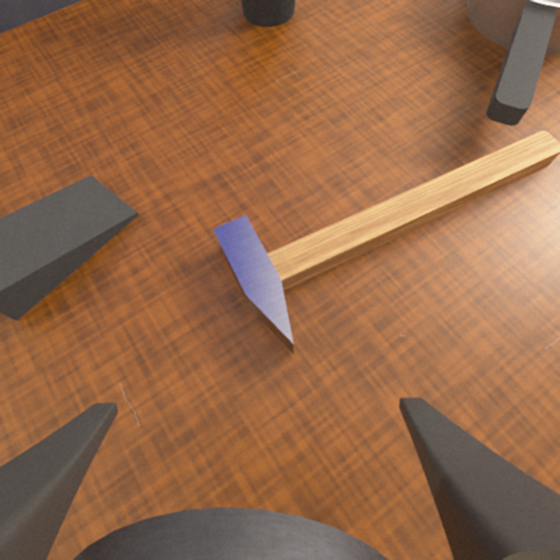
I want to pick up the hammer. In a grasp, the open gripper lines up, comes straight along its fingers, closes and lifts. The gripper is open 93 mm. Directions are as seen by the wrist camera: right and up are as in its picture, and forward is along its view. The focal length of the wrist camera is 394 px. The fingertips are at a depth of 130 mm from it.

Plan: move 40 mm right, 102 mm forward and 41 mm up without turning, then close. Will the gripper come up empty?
Yes.
